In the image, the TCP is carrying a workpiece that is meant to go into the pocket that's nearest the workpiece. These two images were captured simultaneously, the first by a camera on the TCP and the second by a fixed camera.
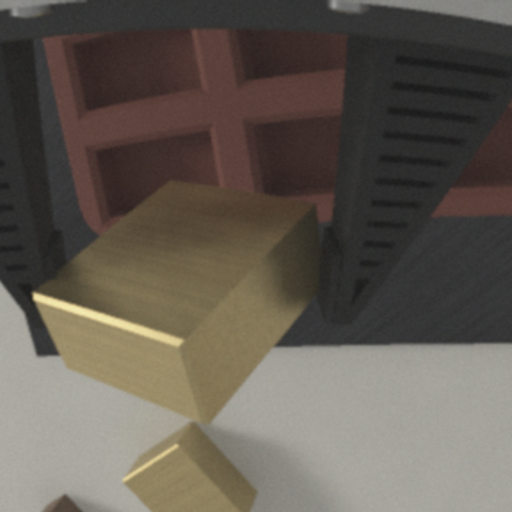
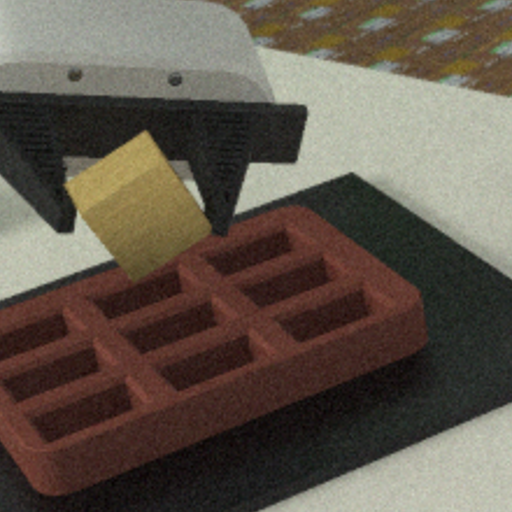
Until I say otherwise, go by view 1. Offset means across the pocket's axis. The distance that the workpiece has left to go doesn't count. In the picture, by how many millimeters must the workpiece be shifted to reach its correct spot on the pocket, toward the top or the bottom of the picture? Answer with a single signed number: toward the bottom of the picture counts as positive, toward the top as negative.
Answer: -7.8 mm
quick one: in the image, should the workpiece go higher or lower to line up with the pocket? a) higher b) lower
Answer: a
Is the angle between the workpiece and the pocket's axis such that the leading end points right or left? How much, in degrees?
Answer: Right, 19 degrees
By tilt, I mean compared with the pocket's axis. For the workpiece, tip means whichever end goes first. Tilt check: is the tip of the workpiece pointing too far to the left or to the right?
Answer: right
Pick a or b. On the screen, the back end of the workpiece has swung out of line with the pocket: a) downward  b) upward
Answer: a
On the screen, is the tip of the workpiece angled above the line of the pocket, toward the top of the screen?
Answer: Yes
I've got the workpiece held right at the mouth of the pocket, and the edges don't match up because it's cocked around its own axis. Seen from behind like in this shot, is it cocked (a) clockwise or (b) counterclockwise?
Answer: a
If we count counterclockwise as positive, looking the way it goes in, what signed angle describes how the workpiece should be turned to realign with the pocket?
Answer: 7°
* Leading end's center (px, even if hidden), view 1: (247, 227)
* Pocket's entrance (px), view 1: (323, 156)
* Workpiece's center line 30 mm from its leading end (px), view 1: (148, 324)
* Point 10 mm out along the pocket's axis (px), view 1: (318, 161)
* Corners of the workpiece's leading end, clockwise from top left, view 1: (176, 182), (314, 204), (322, 277), (193, 247)
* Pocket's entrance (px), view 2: (212, 358)
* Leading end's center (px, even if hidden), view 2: (165, 242)
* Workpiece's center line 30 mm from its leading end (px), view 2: (125, 188)
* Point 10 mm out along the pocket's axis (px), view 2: (207, 333)
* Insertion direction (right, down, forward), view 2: [0.15, 0.87, 0.47]
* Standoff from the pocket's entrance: 51.2 mm
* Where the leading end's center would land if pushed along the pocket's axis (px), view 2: (196, 374)
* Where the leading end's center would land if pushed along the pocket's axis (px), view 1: (292, 182)
